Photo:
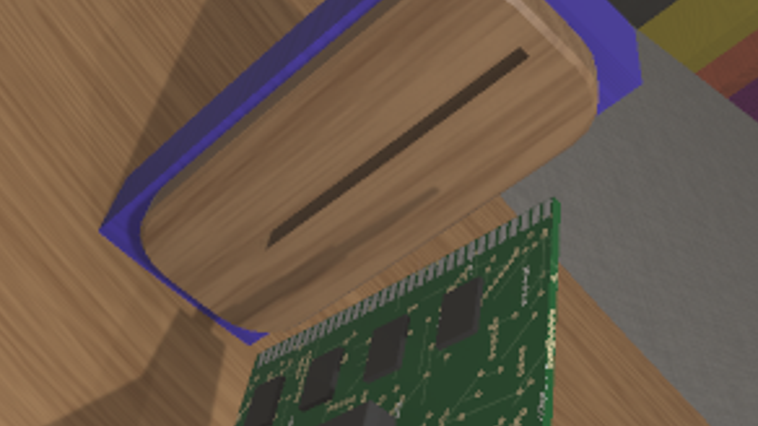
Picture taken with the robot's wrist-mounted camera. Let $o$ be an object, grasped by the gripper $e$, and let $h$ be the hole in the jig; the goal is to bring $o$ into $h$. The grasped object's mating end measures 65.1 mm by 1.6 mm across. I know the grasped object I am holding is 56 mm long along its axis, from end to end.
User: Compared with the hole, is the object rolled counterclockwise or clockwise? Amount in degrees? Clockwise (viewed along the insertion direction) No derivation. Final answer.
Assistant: clockwise, 3°

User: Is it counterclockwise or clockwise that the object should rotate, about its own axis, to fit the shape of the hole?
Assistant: counterclockwise

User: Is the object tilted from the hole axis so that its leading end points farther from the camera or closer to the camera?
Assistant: closer

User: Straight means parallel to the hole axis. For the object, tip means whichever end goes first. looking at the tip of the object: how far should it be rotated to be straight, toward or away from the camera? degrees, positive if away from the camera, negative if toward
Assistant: +2°

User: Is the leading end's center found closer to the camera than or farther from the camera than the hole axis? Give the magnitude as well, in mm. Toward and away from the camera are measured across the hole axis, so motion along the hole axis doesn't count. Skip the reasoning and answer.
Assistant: farther, 7 mm

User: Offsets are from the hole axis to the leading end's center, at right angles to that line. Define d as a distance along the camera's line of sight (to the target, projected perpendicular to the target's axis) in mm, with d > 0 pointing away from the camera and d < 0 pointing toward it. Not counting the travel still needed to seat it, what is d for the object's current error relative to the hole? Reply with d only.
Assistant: 7

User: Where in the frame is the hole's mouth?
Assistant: (379, 159)

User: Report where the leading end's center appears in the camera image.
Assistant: (391, 288)

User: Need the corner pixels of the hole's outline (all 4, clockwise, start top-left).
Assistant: (256, 241), (517, 48), (528, 58), (266, 249)

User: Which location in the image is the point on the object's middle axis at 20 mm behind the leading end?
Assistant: (370, 389)

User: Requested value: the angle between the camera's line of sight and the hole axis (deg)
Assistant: 39°

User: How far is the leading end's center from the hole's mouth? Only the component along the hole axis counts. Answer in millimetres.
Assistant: 22 mm

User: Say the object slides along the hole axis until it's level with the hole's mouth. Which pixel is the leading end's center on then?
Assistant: (408, 199)

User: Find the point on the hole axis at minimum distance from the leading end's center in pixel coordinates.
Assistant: (357, 247)
